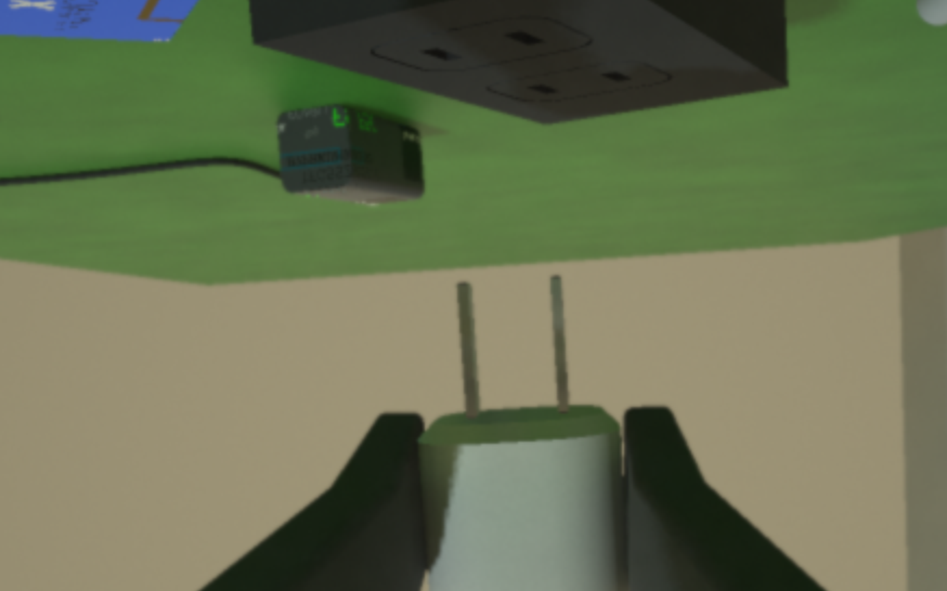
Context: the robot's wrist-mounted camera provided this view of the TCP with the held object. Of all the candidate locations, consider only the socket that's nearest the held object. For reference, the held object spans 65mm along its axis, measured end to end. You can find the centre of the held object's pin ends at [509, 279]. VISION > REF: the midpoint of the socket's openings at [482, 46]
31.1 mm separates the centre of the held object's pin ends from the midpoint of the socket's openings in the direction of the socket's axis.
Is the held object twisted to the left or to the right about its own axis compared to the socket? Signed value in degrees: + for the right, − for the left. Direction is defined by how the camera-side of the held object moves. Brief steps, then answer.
Across its tip, its midline runs from [458, 282] to [561, 275]
Matched to the socket, that would run from [465, 283] to [556, 275]
So it's rolled about 24° to the right
Final answer: 24
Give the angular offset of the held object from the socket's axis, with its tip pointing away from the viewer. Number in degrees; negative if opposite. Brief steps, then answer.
Tip at [509, 279]
30 mm back along its center line: [523, 493]
If it were straight, that would be at [523, 493]
The difference has a component of 0.0 px toward the viewer
At about 1.15 px/mm, that's 0.0 / 1.15 = 0.0 mm
Its rear end leans asin(0.0 / 30) = 0° that way
Final answer: 0
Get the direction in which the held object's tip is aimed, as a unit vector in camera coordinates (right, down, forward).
[-0.07, -0.99, -0.12]
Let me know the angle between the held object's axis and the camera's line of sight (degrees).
88
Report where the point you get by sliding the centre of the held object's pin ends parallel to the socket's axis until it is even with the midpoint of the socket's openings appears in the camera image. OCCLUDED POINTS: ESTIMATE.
[494, 46]
